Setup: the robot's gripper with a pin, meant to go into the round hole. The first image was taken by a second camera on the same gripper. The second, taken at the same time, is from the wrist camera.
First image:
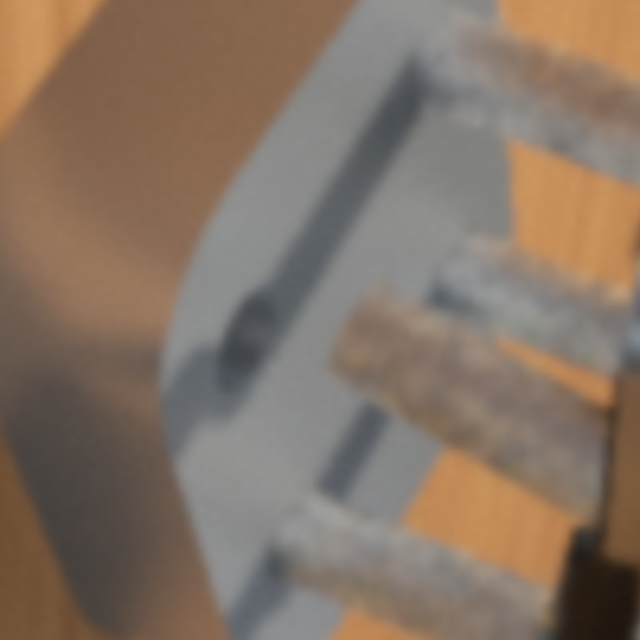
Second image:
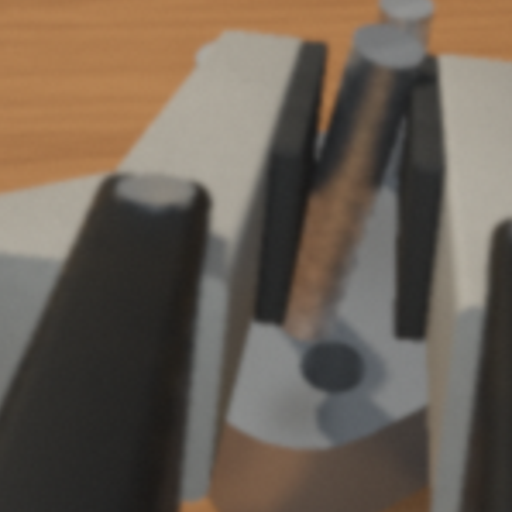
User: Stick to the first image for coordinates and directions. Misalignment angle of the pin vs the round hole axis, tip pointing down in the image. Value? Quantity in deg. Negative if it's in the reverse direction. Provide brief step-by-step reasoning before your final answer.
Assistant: Tip at [359, 330]
10 mm back along its center line: [505, 414]
If it were straight, that would be at [514, 392]
The difference has a component of 23.4 px down in the image
At about 17.31 px/mm, that's 23.4 / 17.31 = 1.4 mm
Its back end leans asin(1.4 / 10) = 8° that way, so its tip points up in the image
=> -8
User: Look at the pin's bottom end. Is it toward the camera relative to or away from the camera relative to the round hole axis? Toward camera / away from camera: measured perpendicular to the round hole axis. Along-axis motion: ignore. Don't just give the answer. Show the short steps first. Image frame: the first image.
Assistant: The first image: tip at [359, 330], round hole at [246, 338]
The second image: tip at [305, 315], round hole at [332, 366]
Let g be the gap along the axis, d the offset away from the first image's camera, and s the offset downward in the first image
s ≈ -2.9 mm
In the first image it looks 5.7 mm out along the axis: 0.93 g + 0.37 d = 5.7
In the second image it looks 4.5 mm out along the axis: 0.68 g + 0.67 d - 0.29 s = 4.5
Solving: g = 6.6 mm, d = -1.3 mm
=> toward
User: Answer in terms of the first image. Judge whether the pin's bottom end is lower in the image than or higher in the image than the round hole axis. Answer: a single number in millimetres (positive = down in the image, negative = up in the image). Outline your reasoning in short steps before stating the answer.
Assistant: Tip at [359, 330], round hole at [246, 338]
Gap along the axis ≈ 6.8 mm
Pushed straight in, it lands at [256, 289]
Its miss has a component of 49.2 px up in the image
Scale that way ≈ 16.89 px/mm
Offset = 49.2 / 16.89 = 2.9 mm
=> -2.9
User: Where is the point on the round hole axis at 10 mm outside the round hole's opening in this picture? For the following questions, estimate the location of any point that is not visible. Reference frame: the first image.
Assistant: [397, 399]
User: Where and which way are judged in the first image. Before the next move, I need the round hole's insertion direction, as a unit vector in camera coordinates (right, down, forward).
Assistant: [-0.91, -0.37, 0.18]
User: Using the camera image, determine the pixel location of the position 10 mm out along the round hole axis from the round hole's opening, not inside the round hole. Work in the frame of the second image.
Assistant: [341, 293]
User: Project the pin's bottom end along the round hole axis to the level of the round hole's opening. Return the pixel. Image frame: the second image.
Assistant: [300, 364]
